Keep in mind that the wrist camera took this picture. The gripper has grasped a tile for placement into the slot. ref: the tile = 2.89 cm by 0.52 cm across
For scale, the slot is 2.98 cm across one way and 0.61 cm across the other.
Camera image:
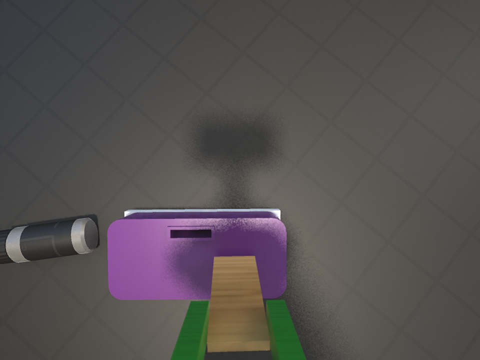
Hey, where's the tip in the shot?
[234, 259]
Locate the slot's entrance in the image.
[190, 233]
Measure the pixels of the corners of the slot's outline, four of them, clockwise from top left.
[170, 229], [211, 229], [211, 237], [170, 238]
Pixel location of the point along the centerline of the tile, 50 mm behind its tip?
[236, 303]
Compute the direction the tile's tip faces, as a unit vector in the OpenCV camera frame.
[-0.04, -0.24, 0.97]
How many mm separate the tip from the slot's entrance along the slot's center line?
Unclear when looking along the axis: about 0 to 16 mm. A look from the side would settle it.
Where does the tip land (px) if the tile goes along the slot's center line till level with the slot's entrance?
[234, 257]
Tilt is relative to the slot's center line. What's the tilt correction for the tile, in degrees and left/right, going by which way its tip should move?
2° right
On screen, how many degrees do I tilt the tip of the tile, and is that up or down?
12°, down
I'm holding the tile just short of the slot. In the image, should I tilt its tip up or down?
Down
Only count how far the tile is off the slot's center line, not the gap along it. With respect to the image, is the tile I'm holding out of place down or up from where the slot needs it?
down
